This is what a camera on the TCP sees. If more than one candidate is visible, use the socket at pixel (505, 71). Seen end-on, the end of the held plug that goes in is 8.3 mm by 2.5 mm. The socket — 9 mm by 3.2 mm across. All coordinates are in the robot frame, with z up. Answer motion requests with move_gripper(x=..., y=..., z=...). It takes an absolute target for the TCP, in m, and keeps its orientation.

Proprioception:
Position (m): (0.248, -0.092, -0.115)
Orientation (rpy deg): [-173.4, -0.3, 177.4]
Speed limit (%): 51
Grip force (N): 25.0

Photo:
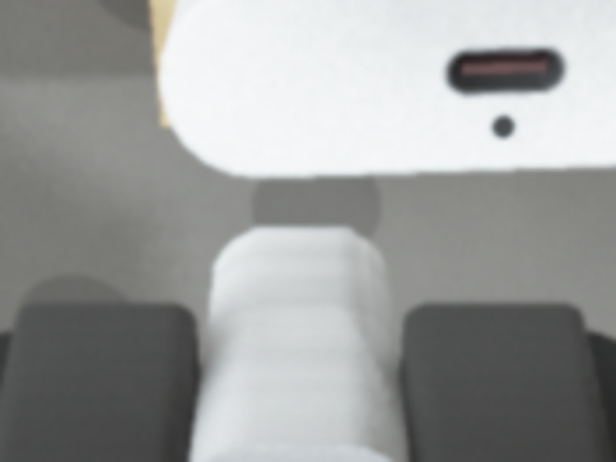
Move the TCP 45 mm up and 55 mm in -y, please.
move_gripper(x=0.248, y=-0.147, z=-0.070)
